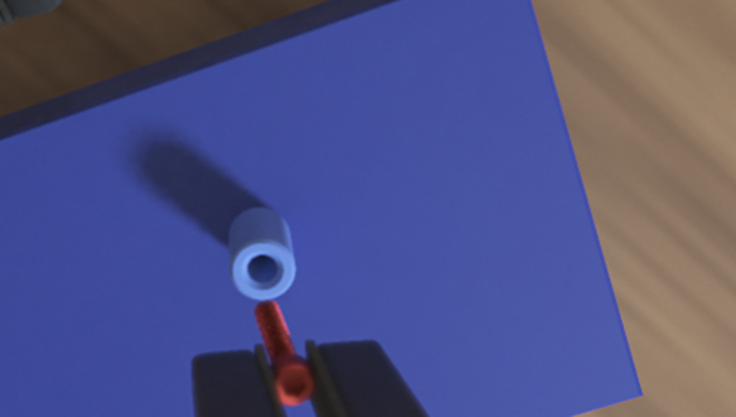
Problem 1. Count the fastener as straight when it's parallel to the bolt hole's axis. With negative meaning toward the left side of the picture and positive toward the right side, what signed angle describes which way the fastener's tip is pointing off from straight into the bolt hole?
-6°
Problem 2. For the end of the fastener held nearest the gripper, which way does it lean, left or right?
right
